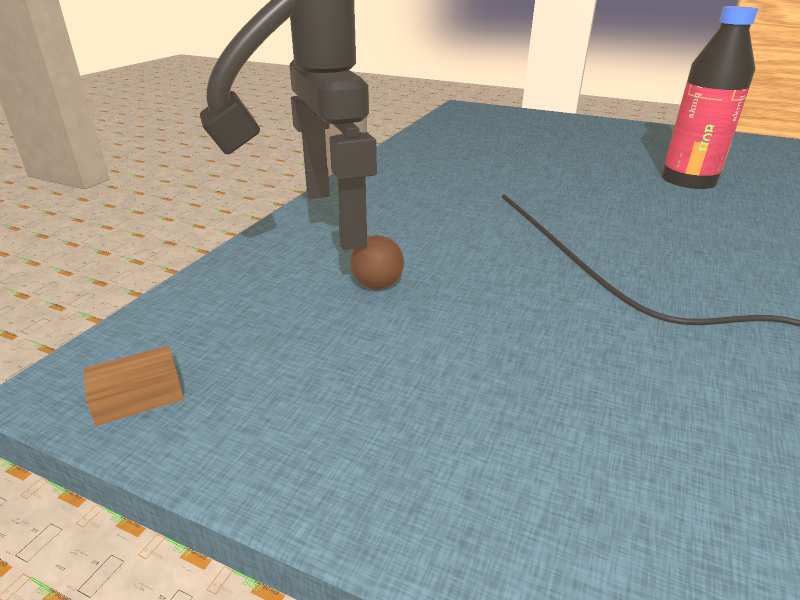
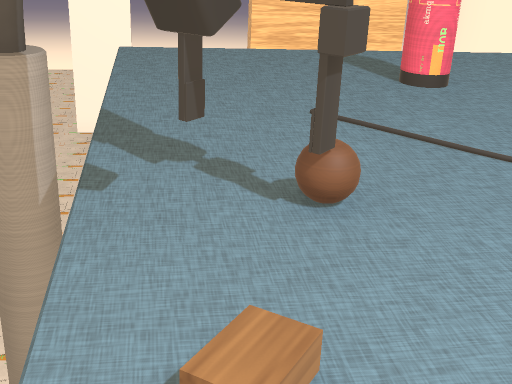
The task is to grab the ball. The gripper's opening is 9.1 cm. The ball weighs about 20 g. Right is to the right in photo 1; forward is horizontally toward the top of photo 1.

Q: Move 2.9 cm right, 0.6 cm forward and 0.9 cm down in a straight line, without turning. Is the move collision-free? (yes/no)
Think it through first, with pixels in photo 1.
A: Path of the gripper's tip: (334, 219) to (372, 227)
Height above the table: 3.9 cm to 3.0 cm
After 0.3 cm, a finger hits the ball at (367, 243).
Answer: no
